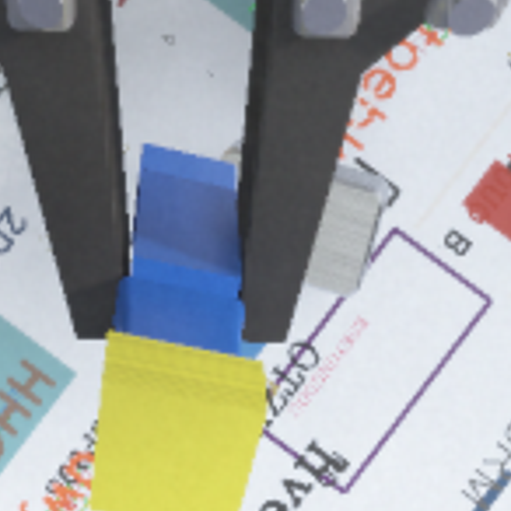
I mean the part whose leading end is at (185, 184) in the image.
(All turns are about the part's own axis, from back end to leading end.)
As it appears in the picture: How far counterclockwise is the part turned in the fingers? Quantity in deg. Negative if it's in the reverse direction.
-10
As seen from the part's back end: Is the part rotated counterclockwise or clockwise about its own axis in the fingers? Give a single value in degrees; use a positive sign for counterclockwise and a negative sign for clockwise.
-10
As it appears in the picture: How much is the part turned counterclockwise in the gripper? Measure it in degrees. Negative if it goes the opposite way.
-10
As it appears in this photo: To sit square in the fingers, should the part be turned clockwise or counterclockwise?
counterclockwise
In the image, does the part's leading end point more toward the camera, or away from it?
away
